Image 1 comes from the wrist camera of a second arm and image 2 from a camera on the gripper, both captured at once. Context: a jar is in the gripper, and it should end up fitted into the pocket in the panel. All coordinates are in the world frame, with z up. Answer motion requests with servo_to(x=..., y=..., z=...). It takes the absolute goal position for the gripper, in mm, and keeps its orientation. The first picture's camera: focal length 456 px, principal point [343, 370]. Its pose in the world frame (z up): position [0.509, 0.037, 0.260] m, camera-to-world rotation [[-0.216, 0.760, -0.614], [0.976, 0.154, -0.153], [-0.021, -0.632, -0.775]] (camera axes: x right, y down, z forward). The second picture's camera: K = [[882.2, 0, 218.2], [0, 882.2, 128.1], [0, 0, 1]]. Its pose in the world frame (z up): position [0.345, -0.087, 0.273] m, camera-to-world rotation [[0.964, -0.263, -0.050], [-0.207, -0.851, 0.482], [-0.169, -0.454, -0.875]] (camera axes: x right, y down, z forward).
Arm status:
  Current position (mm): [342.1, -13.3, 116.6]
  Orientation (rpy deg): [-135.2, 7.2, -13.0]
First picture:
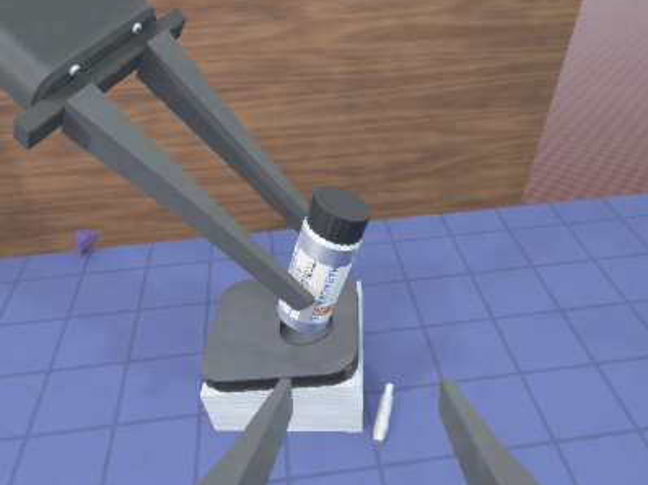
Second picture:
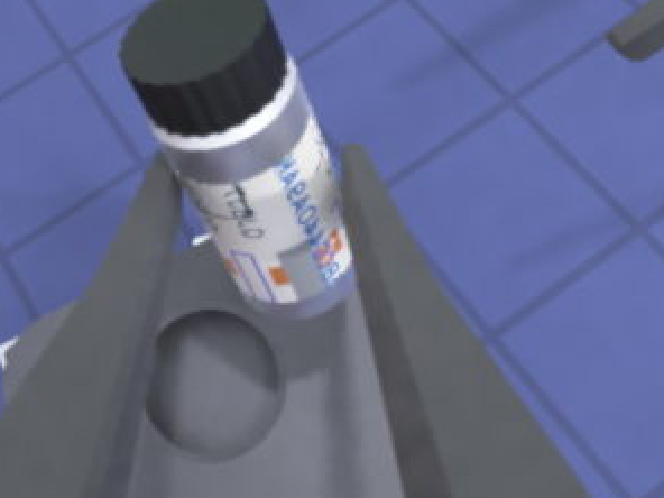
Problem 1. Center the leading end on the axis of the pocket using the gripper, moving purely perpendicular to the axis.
servo_to(x=314.0, y=-26.3, z=115.7)
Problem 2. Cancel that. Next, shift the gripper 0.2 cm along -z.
servo_to(x=342.1, y=-13.3, z=114.6)
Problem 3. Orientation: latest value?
[-135.2, 7.2, -13.0]
